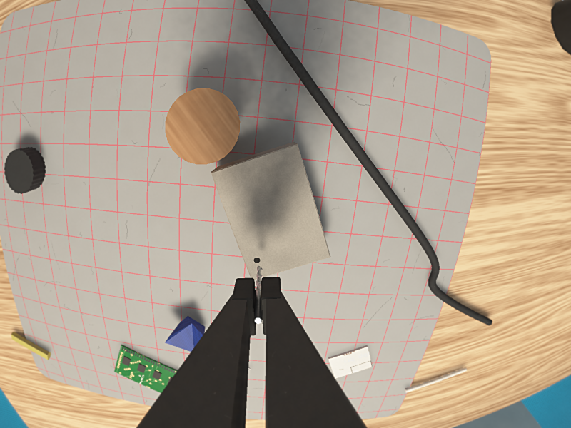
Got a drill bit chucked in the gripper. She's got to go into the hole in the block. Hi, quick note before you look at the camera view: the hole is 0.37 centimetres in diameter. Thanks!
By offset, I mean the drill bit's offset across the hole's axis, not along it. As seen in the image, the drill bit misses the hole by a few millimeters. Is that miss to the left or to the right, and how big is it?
To the right, 1.9 mm
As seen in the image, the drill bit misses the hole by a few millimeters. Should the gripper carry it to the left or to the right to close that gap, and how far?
To the left, 1.9 mm
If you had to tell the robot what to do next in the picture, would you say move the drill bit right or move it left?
I'd say move it left.
